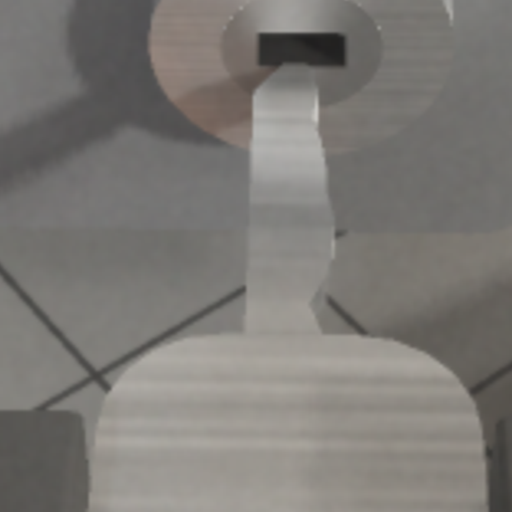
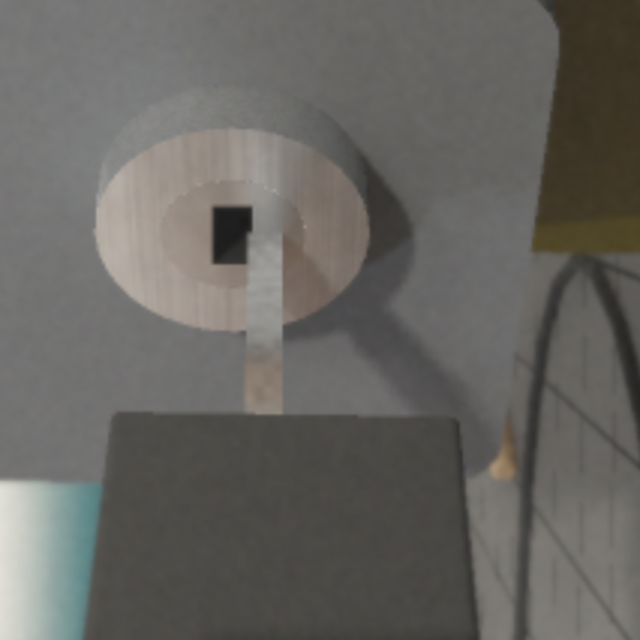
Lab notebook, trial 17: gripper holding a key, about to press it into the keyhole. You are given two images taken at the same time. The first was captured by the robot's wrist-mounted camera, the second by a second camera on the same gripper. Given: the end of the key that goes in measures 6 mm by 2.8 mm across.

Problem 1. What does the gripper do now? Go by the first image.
Move the key 2.7 mm towards the camera. Then push it straight in.
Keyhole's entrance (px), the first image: (301, 49)
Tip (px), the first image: (294, 77)
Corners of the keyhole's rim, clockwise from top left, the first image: (257, 31), (347, 33), (345, 67), (257, 65)
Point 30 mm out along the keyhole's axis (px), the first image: (298, 368)
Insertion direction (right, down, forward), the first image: [0.01, -0.69, 0.72]
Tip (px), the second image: (265, 240)
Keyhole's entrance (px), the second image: (232, 235)
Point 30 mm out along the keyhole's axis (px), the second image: (224, 523)
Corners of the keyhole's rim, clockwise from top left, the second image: (211, 205), (252, 205), (253, 264), (212, 264)
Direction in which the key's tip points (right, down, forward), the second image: [-0.01, -0.68, 0.73]
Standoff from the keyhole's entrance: 0.2 mm
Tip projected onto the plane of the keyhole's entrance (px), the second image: (265, 239)
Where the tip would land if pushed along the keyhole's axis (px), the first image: (294, 76)
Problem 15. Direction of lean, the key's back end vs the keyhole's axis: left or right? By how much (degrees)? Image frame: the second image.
0°
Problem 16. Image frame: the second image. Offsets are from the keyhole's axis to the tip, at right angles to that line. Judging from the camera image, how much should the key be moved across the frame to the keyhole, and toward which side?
2.7 mm toward the left
